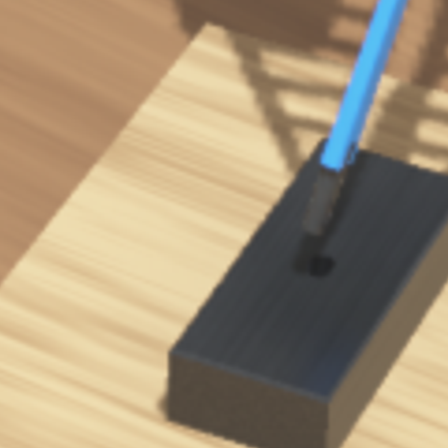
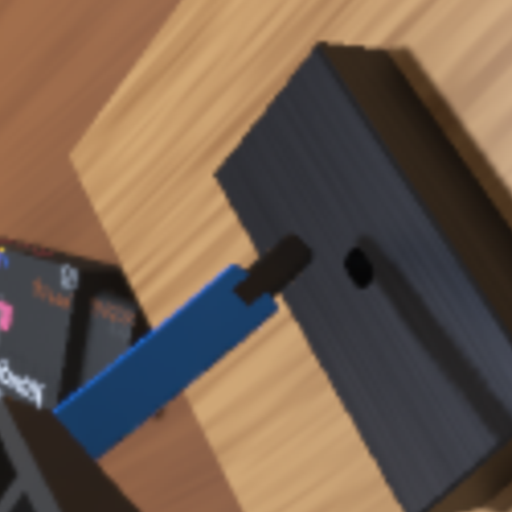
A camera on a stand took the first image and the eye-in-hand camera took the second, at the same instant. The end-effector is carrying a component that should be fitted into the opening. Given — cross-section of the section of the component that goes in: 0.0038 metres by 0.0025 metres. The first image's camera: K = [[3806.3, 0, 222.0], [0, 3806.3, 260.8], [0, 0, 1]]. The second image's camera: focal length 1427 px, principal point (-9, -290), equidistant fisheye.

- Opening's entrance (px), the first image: (320, 266)
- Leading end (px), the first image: (312, 229)
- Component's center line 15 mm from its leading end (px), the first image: (354, 111)
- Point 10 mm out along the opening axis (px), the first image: (323, 200)
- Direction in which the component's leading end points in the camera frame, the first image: [-0.31, 0.90, 0.29]
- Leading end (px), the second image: (298, 249)
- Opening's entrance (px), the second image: (358, 268)
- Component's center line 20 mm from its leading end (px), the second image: (179, 351)
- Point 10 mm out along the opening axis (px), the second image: (285, 271)
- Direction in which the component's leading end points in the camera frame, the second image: [0.65, -0.14, 0.75]
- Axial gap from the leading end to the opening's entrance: 7.2 mm
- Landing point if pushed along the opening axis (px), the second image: (349, 248)
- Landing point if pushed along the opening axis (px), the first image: (310, 276)
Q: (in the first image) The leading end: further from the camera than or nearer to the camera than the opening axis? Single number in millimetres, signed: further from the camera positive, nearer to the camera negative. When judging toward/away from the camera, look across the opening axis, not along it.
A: -2.0
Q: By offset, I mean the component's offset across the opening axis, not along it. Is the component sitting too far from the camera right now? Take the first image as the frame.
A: No
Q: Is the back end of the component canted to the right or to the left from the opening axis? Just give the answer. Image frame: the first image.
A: Right
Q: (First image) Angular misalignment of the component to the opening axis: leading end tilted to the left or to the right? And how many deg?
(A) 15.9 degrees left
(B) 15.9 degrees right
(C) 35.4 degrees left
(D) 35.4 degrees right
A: A
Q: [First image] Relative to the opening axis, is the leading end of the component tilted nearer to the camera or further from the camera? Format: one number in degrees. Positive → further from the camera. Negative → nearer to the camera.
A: -22.7
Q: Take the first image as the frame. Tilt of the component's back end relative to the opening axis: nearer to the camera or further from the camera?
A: Further
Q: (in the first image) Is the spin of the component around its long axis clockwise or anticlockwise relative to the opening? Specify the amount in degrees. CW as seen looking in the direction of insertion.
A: Hard to tell from this view: probably between 12.0 degrees clockwise and 19.0 degrees anticlockwise. A closer look or another angle would help.
